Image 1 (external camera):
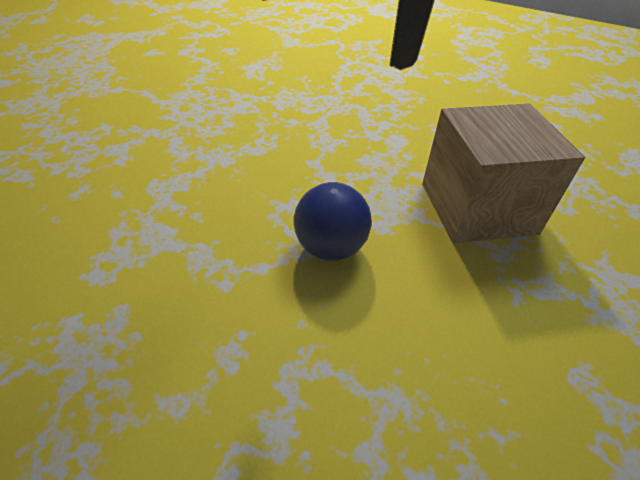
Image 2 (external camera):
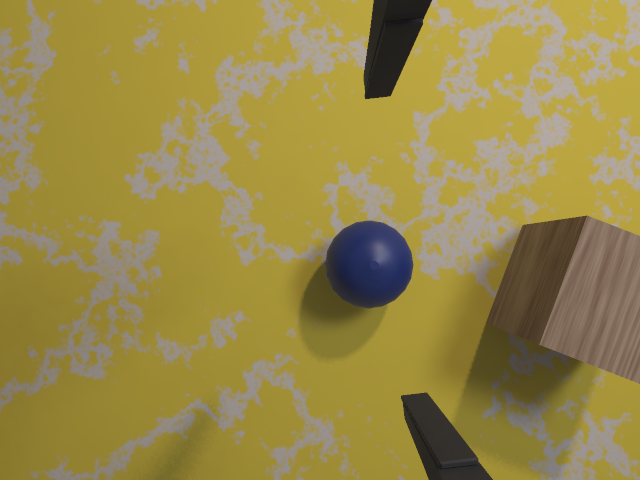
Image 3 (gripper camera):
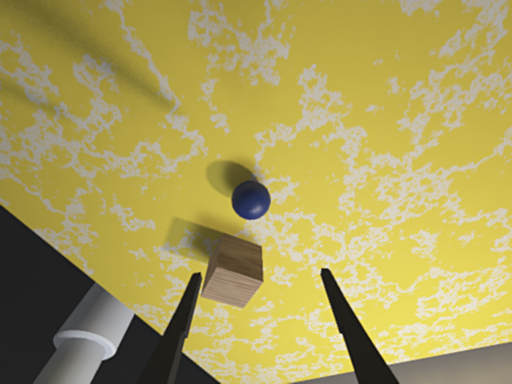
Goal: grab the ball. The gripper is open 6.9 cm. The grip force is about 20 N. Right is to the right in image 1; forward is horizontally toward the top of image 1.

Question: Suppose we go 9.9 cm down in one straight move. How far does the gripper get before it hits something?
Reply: All the way
